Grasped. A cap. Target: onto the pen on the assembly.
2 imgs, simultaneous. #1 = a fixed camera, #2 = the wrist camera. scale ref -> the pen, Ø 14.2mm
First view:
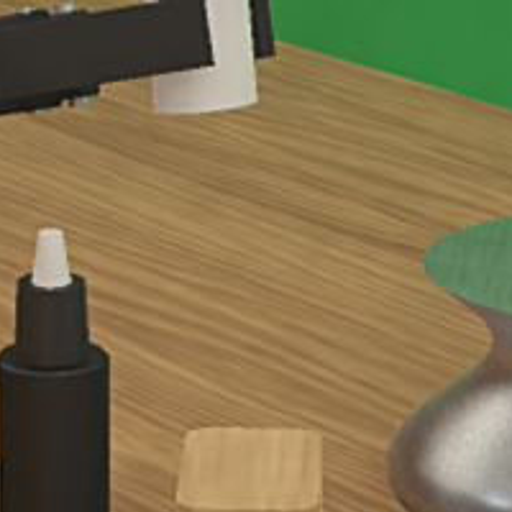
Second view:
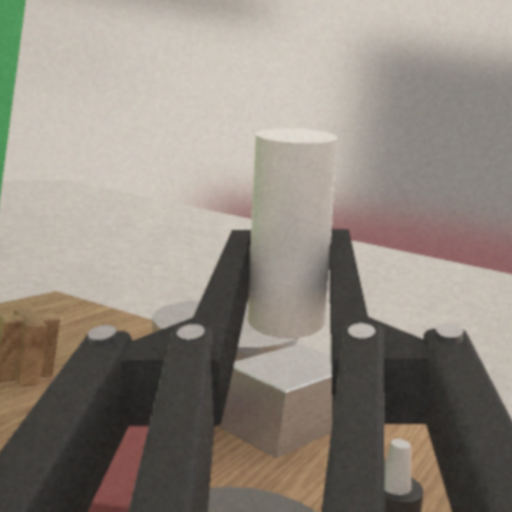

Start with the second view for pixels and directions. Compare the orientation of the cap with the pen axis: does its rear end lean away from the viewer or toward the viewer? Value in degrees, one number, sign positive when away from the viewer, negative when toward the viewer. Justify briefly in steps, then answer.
If it were straight, the cap would be seen about 74° from end-on
It's seen about 65° from end-on
Its rear end leans 74 - 65 = 9° toward the viewer, so its lower end points away from the viewer
So: -9

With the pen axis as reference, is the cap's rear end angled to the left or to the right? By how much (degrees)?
4° left

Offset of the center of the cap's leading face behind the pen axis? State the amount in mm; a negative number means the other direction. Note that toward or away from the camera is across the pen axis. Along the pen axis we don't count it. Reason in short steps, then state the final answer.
The second view: lower end at (286, 320), pen at (400, 443)
The first view: lower end at (206, 107), pen at (50, 232)
Let g be the gap along the axis, d the offset away from the second view's camera, and s the offset to the right in the second view
s ≈ -29.9 mm
In the second view it looks 21.5 mm out along the axis: 0.91 g + 0.41 d + 0.04 s = 21.5
In the first view it looks 28.9 mm across the axis (right is positive): 0.81 d - 0.59 s = 28.9
Solving: g = 18.7 mm, d = 13.9 mm
So: 13.9
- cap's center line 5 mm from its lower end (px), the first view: (203, 80)
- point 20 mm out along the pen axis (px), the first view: (49, 125)
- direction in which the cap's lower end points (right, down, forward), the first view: [0.11, 0.96, 0.24]
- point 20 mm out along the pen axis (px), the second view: (414, 354)
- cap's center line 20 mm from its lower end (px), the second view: (290, 241)
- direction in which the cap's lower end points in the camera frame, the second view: [-0.06, 0.98, 0.18]
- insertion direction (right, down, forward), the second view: [-0.14, 0.99, 0.03]
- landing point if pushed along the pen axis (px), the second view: (275, 396)
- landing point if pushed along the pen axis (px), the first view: (205, 204)
